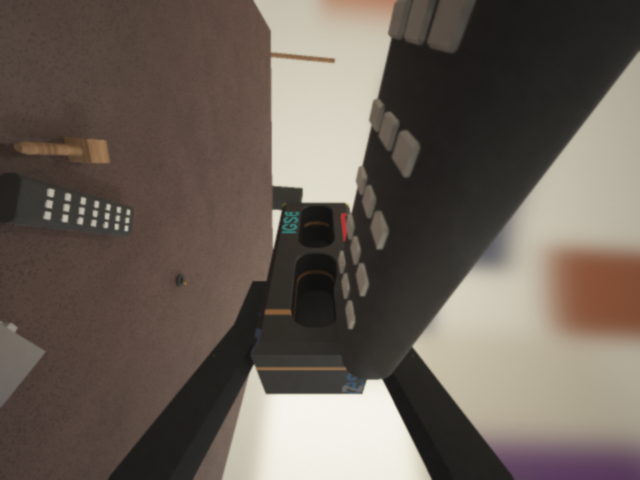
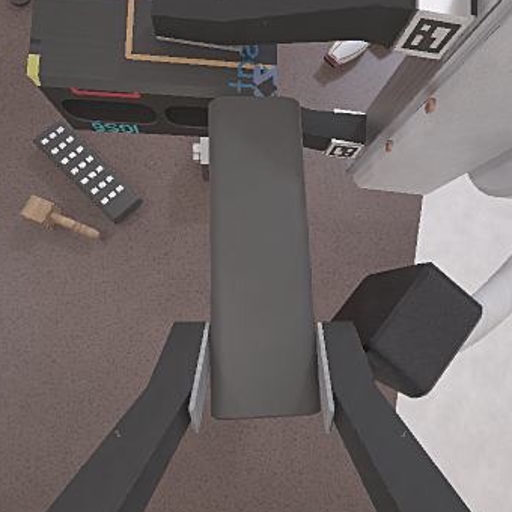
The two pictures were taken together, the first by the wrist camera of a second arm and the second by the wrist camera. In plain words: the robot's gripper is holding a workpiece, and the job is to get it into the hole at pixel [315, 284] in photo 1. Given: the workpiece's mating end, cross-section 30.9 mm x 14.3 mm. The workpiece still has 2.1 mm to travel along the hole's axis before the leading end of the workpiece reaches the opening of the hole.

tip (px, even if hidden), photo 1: [360, 322]
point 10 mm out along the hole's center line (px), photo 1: [314, 263]
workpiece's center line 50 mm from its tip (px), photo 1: [429, 155]
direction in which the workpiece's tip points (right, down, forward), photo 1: [-0.10, 0.74, 0.67]
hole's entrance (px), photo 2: [208, 119]
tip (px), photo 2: [254, 108]
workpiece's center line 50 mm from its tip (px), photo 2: [259, 249]
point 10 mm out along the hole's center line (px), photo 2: [208, 144]
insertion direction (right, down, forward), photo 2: [0.00, -0.99, 0.13]
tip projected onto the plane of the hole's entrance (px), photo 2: [254, 102]
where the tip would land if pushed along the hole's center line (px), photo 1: [360, 326]
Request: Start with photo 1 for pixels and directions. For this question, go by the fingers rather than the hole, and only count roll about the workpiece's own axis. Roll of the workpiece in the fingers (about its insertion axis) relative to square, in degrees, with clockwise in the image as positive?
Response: 4°
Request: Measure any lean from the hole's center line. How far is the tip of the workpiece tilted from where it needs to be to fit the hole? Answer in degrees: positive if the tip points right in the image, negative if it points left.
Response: -6°
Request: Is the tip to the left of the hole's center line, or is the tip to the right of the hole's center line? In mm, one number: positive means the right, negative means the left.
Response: 15.1
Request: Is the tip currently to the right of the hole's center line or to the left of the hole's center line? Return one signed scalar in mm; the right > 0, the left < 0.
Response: 15.1
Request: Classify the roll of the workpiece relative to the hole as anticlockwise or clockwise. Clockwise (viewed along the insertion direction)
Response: anticlockwise
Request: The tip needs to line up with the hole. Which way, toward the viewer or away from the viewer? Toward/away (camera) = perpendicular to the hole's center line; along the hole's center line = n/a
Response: away
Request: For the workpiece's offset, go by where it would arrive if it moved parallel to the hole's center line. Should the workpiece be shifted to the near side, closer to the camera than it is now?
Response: No
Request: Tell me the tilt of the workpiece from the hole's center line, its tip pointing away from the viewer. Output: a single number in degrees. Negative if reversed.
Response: 1
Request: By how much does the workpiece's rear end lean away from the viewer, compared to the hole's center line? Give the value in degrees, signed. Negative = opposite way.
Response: -1
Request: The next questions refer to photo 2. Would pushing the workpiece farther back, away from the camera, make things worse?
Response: No
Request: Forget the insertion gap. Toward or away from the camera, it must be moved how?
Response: Away from the camera
